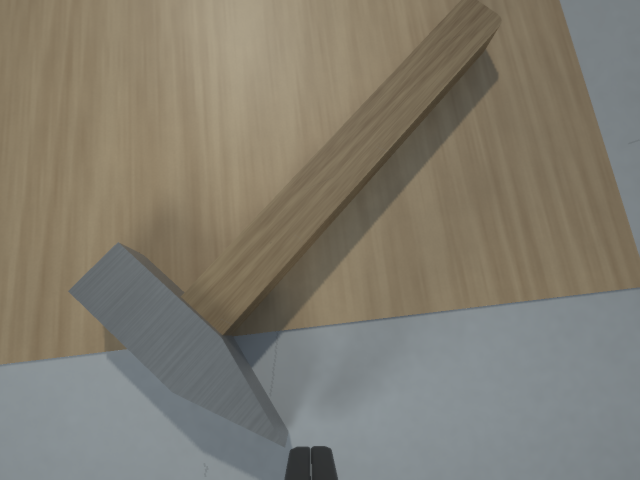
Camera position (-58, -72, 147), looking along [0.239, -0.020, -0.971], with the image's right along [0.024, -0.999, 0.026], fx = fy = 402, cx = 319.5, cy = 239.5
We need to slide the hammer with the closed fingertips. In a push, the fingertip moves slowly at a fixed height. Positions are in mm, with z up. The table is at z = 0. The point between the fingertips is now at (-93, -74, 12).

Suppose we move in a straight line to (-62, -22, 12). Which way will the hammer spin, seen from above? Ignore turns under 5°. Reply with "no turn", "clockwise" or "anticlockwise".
clockwise
